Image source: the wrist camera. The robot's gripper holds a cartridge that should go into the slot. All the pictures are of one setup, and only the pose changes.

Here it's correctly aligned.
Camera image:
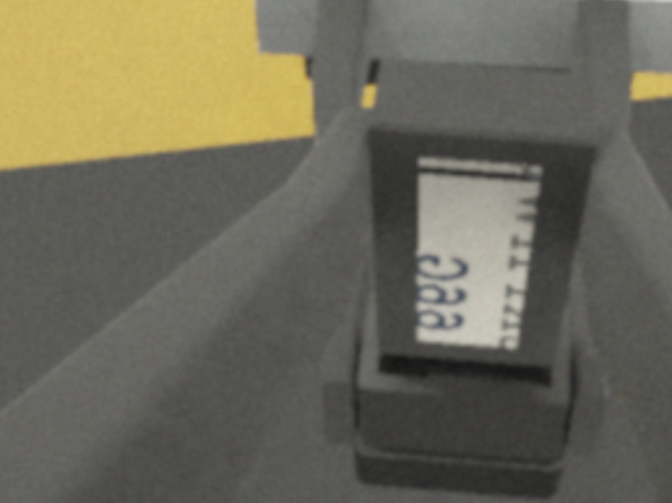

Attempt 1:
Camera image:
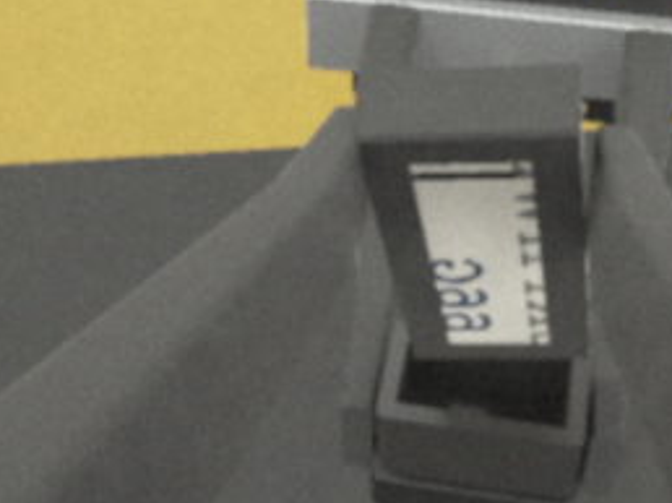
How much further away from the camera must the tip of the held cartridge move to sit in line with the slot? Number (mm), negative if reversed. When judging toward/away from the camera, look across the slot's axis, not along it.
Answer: -4
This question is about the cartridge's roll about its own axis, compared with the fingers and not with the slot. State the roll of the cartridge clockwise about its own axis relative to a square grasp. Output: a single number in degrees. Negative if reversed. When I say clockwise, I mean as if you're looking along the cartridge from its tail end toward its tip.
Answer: -0.1
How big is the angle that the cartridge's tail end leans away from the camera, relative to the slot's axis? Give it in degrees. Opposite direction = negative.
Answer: -1.3
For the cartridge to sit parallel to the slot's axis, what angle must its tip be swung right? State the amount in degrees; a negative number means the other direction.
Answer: -8.5
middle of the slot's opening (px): (485, 380)
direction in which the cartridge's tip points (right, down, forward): [0.12, 0.66, 0.74]
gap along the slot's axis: 11 mm

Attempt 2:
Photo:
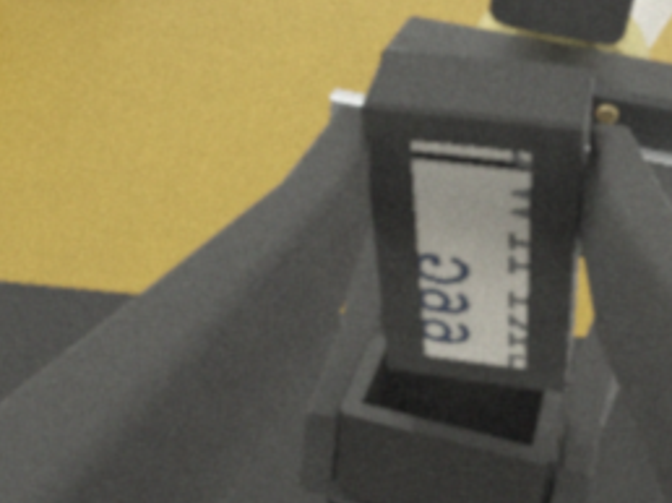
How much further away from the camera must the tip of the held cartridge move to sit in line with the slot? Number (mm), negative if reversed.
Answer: 1
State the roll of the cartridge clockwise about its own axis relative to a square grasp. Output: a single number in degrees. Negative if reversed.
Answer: 7.3
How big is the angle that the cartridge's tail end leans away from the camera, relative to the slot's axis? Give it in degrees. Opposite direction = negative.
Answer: -7.6
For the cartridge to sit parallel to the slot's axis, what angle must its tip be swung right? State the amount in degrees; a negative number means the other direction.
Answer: -6.1
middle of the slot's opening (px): (455, 395)
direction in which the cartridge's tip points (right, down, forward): [0.02, 0.76, 0.65]
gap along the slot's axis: 11 mm

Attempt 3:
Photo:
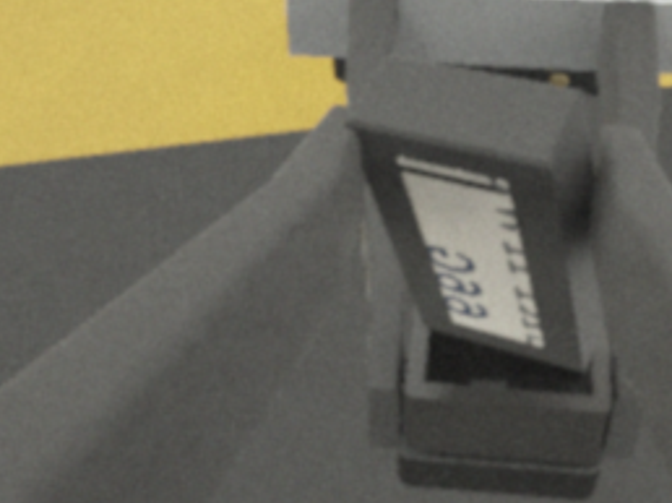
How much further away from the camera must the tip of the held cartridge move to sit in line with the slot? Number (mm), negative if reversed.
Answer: 0
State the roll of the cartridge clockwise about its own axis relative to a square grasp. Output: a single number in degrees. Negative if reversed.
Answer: 18.3
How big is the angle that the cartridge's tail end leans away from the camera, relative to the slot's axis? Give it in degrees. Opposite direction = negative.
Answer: -3.6
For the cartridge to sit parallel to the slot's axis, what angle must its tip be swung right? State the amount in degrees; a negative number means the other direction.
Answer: -11.2
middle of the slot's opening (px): (509, 354)
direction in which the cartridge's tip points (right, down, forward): [0.17, 0.62, 0.77]
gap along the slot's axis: 11 mm

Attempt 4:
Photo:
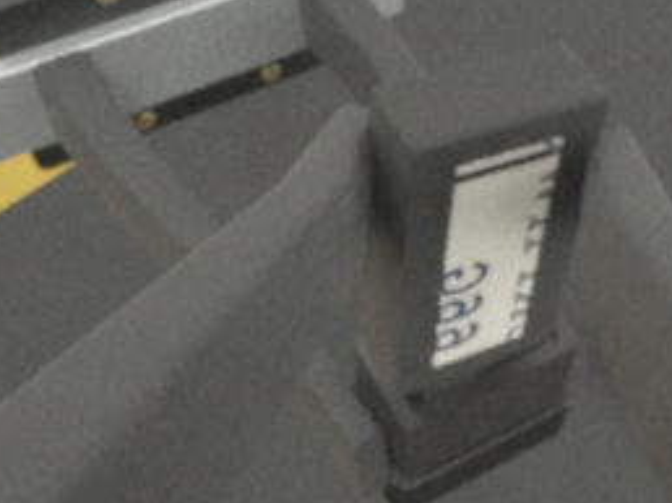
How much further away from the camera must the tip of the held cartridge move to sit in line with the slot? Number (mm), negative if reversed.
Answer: 5
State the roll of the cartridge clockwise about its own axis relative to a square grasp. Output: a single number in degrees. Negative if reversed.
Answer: -30.6
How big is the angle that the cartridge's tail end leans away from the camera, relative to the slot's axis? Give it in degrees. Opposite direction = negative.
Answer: 7.0
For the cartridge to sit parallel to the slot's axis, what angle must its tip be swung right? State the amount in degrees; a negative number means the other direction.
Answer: 0.7
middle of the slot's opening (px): (467, 341)
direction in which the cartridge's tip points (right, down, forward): [-0.09, 0.72, 0.69]
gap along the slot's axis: 8 mm

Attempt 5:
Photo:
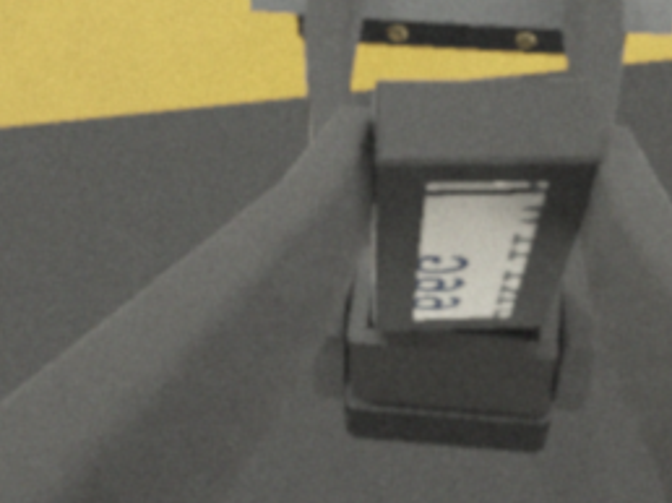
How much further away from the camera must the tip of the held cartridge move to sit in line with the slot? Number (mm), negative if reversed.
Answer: 0
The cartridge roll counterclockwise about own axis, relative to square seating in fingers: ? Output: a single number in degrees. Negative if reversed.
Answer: 8.0
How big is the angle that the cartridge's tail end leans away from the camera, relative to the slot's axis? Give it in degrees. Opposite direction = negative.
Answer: -8.0
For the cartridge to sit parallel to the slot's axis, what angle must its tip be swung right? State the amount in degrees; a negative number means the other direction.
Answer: 2.5
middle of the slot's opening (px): (456, 300)
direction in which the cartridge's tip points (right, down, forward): [-0.08, 0.53, 0.85]
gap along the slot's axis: 2 mm

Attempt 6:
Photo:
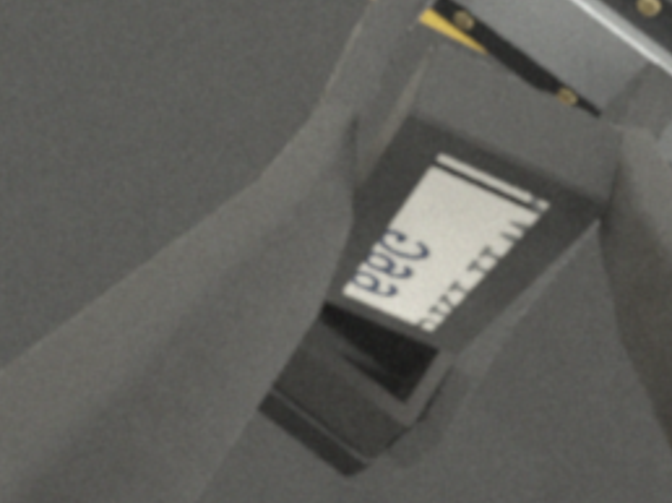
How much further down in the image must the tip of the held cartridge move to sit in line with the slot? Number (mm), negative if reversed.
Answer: 2
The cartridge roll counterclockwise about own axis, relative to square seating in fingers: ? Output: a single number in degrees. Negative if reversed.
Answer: -10.7
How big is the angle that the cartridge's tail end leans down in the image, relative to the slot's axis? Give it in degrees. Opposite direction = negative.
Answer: -3.1
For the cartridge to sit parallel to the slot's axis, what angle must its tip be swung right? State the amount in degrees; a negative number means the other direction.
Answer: -1.0
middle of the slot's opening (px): (358, 324)
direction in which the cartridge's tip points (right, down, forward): [-0.37, 0.50, 0.78]
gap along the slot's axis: 11 mm

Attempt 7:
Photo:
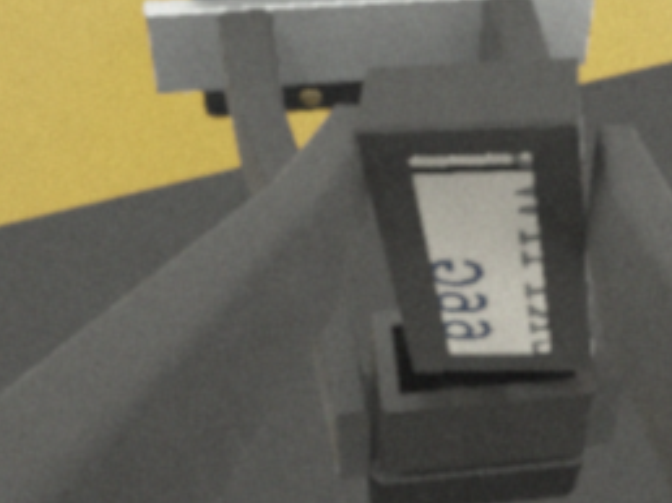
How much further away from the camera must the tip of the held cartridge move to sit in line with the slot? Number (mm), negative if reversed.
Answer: -1
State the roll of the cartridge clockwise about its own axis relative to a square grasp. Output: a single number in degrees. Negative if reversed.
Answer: 0.0
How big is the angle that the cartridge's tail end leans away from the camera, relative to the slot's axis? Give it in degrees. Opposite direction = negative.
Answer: 0.1
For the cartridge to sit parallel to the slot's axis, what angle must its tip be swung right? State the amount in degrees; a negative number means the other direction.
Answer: -10.9
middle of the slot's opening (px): (482, 351)
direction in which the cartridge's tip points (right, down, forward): [0.12, 0.71, 0.69]
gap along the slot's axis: 3 mm
